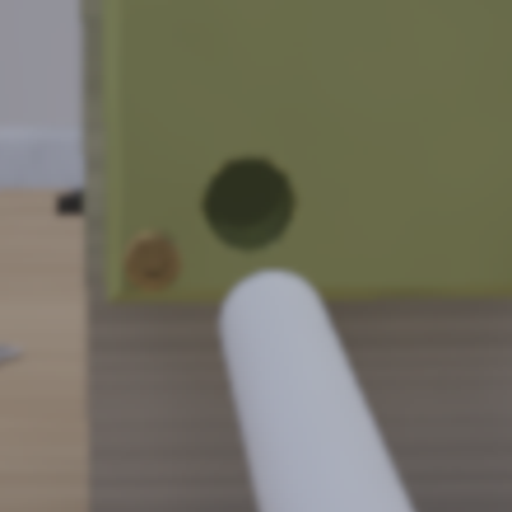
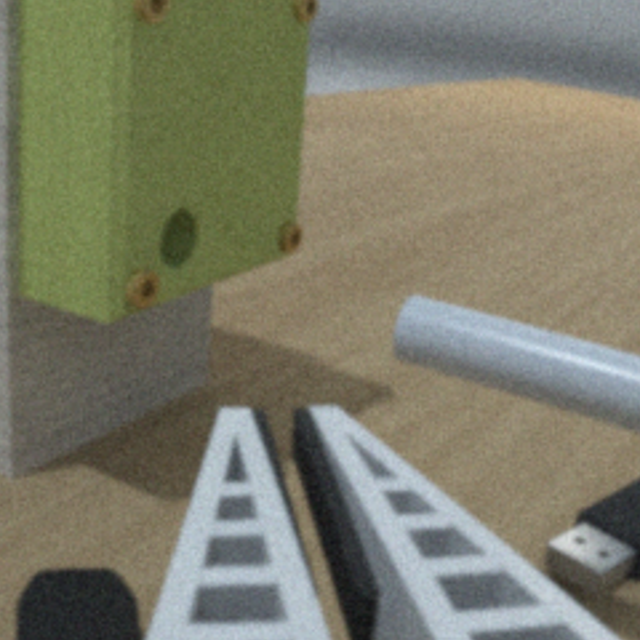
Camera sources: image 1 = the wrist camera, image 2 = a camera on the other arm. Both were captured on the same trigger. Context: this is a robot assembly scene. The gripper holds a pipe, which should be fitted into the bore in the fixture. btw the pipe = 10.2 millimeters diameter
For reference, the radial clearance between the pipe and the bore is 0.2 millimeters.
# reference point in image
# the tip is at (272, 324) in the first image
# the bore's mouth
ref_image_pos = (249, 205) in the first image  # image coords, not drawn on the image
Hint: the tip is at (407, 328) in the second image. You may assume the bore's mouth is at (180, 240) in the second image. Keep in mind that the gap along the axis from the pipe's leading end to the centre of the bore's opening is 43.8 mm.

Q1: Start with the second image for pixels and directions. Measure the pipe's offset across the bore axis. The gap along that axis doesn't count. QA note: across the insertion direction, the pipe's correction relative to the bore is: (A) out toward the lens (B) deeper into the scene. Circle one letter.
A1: A

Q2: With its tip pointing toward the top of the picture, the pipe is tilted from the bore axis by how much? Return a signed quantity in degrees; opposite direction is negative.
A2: 0
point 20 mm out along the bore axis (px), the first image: (260, 234)
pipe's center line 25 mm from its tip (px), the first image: (291, 384)
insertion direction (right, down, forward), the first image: [0.01, -0.33, 0.94]
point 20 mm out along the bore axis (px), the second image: (278, 264)
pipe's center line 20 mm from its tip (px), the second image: (530, 363)
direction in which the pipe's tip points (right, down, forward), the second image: [-0.77, -0.25, 0.59]
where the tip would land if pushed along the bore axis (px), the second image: (178, 266)
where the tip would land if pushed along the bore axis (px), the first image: (247, 246)
